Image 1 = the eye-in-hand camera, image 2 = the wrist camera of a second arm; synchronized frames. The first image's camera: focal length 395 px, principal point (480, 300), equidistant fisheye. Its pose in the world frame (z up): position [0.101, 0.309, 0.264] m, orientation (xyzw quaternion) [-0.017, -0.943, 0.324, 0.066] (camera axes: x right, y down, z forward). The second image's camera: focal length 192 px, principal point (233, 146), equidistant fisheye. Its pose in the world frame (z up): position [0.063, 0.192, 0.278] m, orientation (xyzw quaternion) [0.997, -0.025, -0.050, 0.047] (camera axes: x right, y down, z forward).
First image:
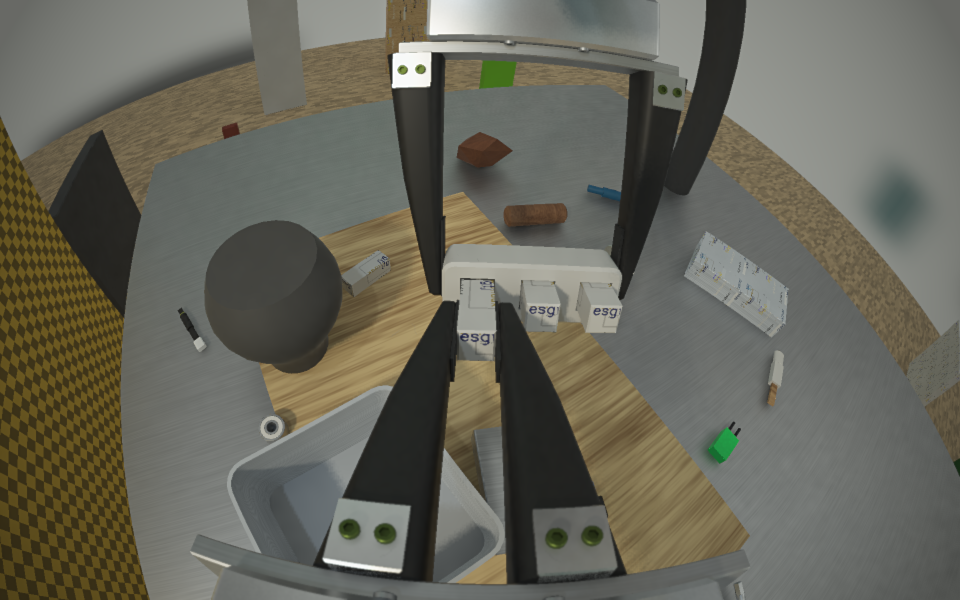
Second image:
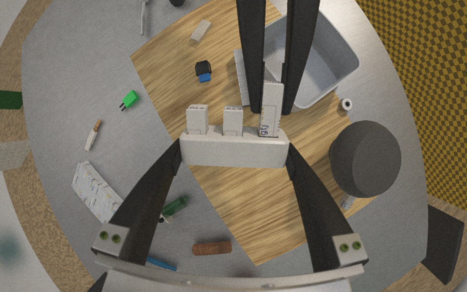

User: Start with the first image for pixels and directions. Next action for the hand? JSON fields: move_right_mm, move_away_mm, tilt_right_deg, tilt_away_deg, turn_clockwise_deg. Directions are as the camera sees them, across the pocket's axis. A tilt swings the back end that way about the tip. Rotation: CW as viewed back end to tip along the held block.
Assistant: {"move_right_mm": 0.0, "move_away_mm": 0.5, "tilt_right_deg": 0, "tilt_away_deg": 0, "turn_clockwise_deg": 0}
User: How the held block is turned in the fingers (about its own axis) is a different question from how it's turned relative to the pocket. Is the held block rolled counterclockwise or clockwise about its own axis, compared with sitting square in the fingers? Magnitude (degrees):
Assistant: 0°
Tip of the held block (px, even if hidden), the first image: (477, 293)
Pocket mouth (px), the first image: (477, 293)
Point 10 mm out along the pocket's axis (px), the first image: (476, 304)
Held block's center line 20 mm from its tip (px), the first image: (476, 314)
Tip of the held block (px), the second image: (267, 133)
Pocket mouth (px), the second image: (267, 133)
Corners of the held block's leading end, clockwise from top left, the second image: (258, 130), (273, 130), (276, 137), (260, 136)
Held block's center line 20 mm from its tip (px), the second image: (269, 111)
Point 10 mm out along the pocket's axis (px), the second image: (268, 122)
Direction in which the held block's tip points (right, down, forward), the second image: [-0.03, 0.89, 0.46]
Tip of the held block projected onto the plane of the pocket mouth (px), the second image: (267, 133)
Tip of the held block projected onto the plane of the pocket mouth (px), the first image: (477, 292)
